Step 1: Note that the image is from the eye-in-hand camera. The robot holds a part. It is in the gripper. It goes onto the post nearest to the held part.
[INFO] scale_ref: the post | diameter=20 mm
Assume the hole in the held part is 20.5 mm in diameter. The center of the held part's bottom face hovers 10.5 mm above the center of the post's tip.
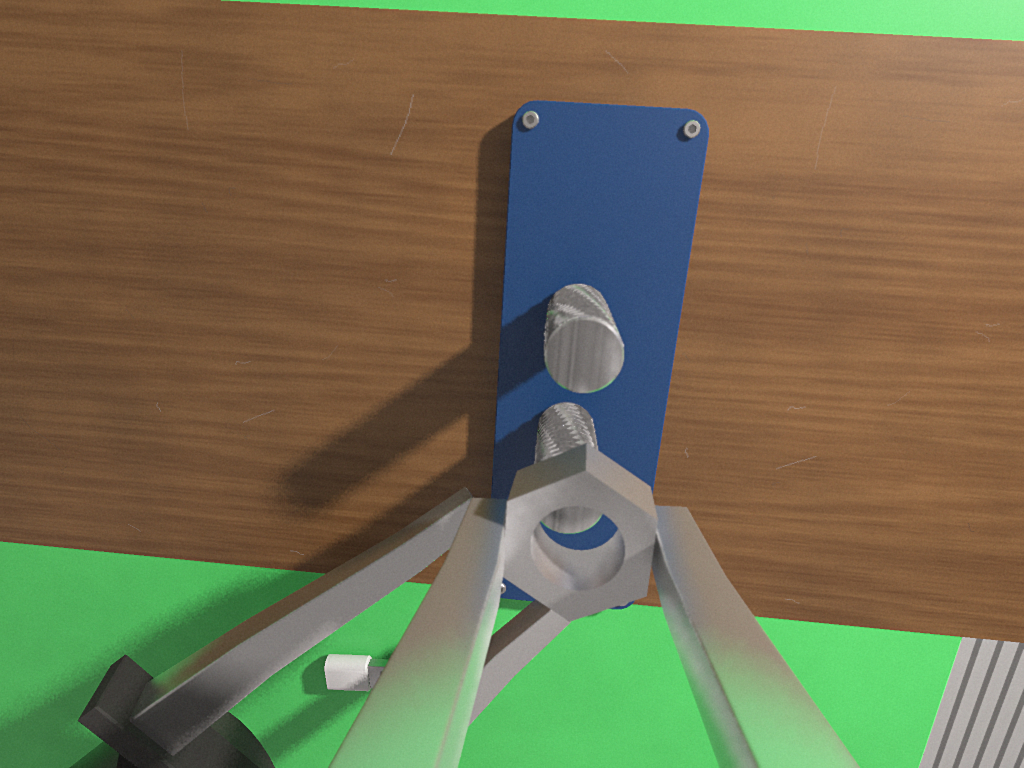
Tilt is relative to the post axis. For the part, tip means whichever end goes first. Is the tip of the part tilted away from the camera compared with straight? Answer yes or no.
yes
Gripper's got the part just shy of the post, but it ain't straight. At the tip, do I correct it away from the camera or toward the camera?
Toward
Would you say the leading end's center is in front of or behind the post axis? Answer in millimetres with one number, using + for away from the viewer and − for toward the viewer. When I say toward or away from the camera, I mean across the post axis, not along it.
-3
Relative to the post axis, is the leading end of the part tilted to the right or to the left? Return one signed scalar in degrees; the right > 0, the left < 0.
3.3
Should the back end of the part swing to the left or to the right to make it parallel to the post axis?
right
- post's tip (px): (568, 503)
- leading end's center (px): (579, 512)
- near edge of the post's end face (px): (566, 472)
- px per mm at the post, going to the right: 3.8
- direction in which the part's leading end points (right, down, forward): [0.14, -0.25, 0.96]
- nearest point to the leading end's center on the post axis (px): (569, 525)
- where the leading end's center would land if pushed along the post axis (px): (577, 491)
